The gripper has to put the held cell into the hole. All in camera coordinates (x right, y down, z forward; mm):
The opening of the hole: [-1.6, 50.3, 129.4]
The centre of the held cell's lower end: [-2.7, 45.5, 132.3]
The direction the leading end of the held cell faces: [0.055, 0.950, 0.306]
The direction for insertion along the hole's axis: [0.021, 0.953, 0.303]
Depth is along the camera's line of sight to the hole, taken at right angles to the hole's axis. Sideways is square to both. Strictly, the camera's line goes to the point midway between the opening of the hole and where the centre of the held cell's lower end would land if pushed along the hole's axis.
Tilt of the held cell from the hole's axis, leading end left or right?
Right
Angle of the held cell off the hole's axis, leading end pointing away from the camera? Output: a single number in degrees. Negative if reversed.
0
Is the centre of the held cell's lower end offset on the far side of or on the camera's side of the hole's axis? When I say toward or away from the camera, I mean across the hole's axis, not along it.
Far side
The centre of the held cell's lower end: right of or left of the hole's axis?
Left
